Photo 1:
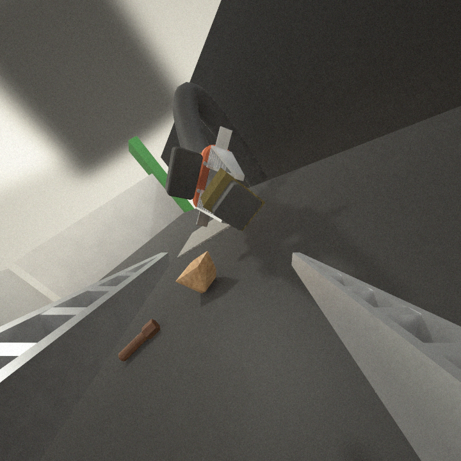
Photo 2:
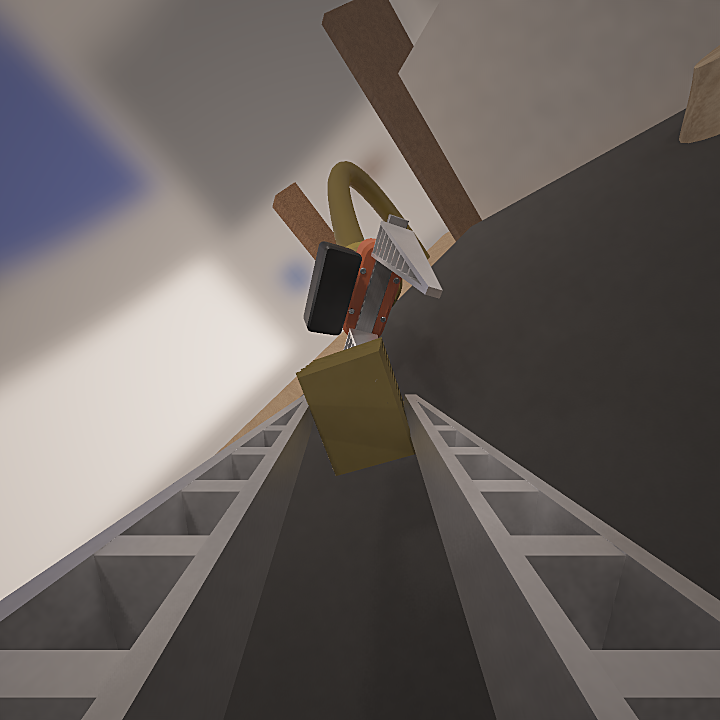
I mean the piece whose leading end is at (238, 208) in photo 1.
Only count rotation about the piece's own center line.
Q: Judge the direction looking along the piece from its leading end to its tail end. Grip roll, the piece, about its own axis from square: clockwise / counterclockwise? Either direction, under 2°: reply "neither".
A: clockwise
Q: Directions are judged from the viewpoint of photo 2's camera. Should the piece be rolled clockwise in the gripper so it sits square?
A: yes
